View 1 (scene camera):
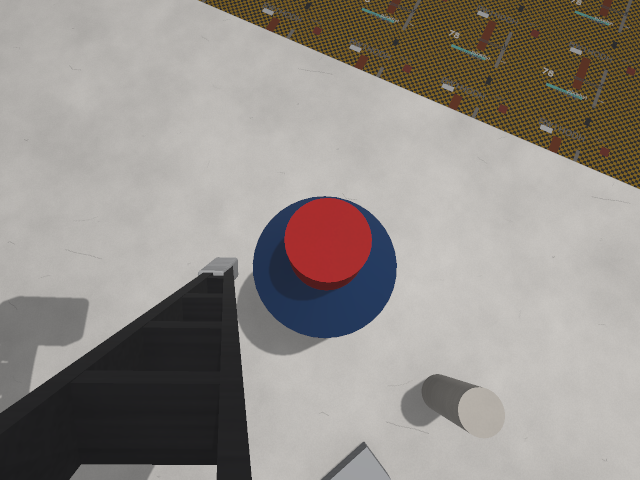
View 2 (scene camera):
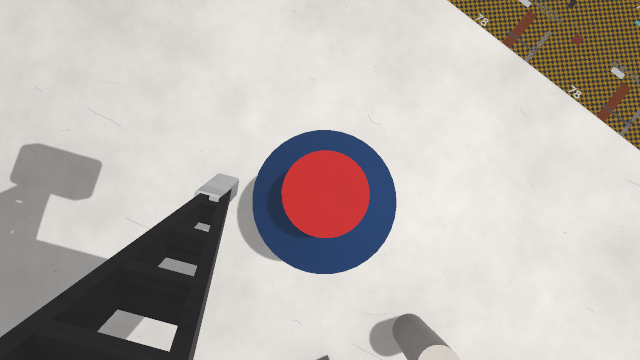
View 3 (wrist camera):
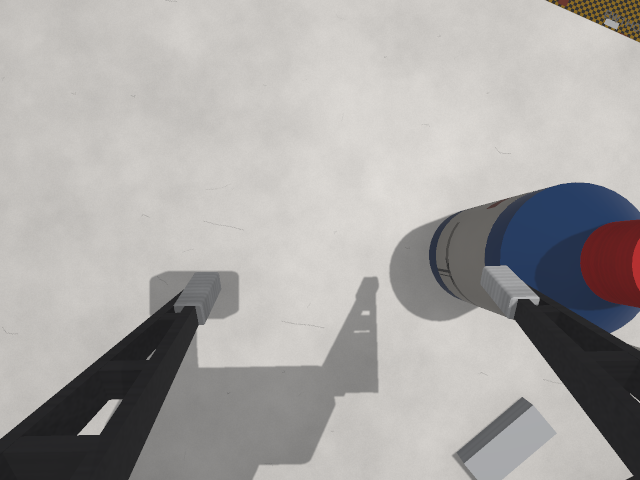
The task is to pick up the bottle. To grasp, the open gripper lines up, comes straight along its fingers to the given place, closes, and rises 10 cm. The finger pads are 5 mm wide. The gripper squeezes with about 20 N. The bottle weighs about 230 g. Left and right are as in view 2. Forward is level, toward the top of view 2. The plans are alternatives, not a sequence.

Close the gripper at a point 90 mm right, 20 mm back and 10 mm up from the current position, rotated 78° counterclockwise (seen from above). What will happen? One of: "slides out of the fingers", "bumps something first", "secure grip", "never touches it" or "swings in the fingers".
secure grip

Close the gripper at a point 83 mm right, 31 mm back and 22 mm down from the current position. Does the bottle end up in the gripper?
Yes
